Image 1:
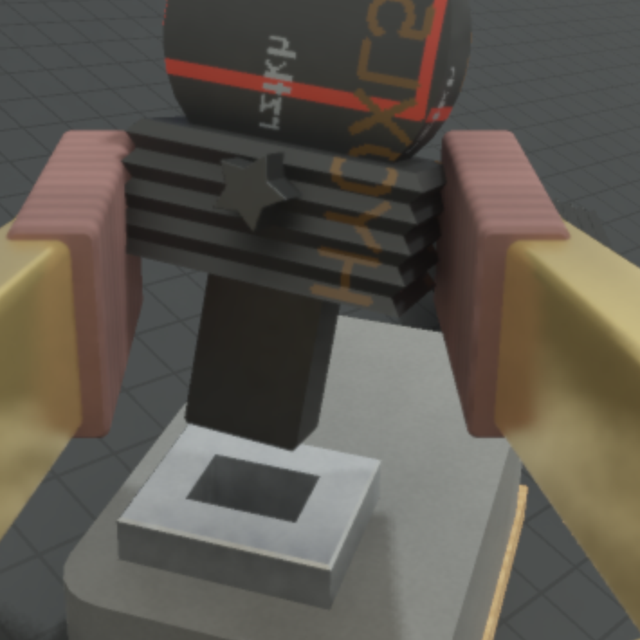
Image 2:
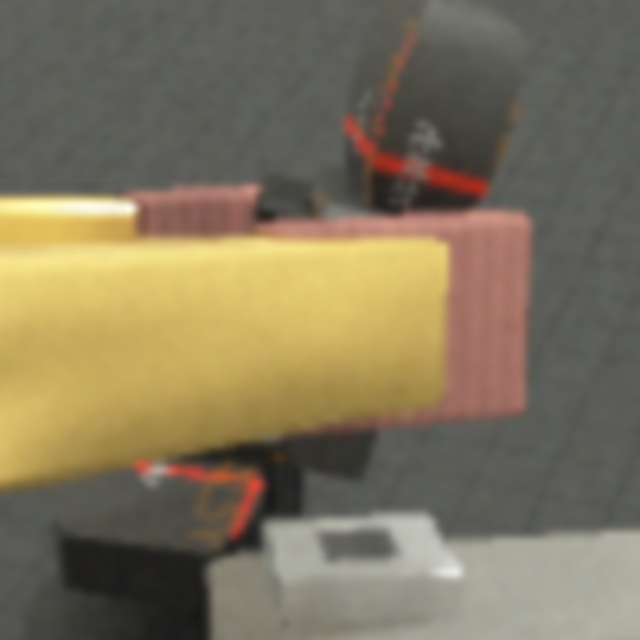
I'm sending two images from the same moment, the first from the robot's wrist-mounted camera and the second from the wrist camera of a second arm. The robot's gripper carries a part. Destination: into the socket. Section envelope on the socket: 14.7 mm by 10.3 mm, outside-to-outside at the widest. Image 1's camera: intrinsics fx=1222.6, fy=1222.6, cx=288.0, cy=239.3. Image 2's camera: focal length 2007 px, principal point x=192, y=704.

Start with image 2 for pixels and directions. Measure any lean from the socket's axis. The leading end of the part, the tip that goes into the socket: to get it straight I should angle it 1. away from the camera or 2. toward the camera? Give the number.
2
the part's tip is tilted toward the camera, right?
no
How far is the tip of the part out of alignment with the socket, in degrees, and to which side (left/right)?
17.5 degrees, left
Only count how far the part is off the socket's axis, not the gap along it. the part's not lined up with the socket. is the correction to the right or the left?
to the right
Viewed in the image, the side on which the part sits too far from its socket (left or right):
Left
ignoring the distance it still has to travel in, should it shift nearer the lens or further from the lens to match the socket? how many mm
further from the lens, 1.9 mm
